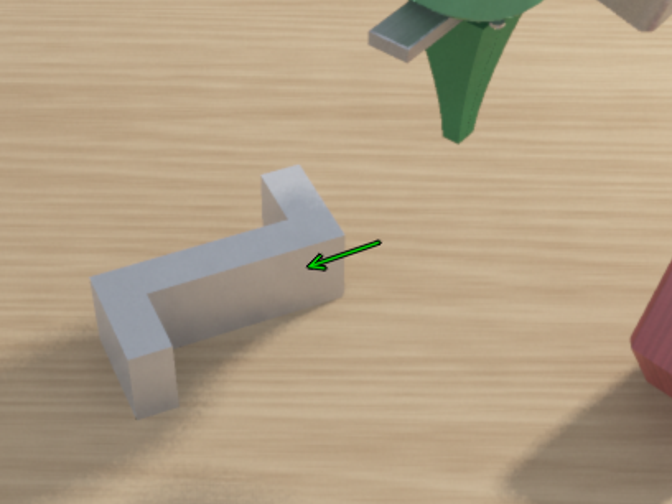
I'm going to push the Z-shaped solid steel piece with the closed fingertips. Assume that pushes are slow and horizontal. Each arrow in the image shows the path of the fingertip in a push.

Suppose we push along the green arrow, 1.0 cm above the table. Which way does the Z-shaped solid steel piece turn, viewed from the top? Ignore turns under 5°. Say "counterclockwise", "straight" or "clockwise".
straight
